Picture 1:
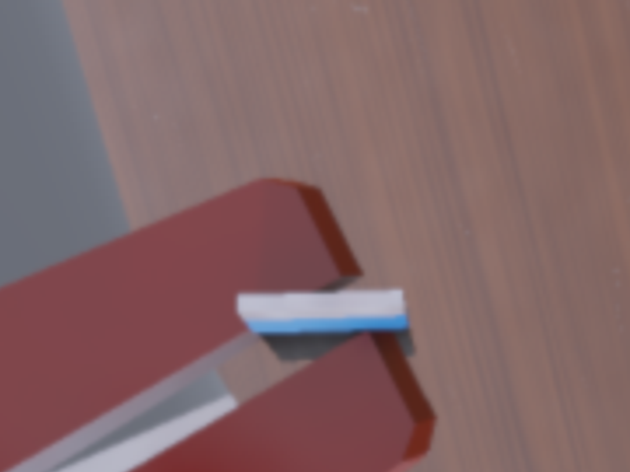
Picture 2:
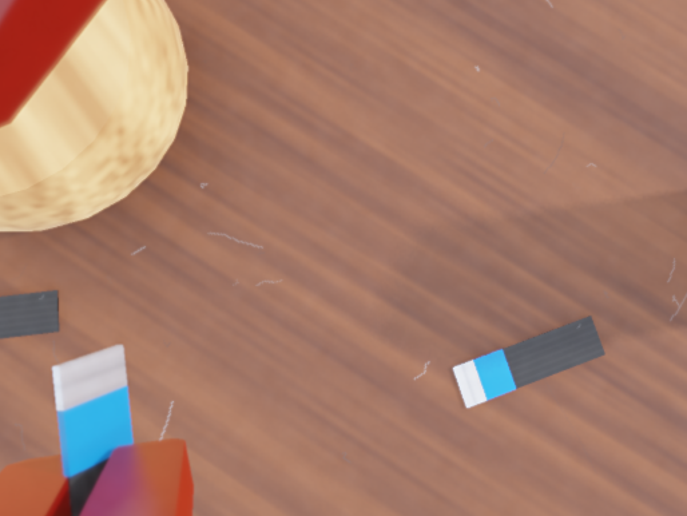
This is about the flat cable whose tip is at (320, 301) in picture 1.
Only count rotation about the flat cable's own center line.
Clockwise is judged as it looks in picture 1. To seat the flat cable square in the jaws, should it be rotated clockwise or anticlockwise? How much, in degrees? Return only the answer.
anticlockwise, 27°
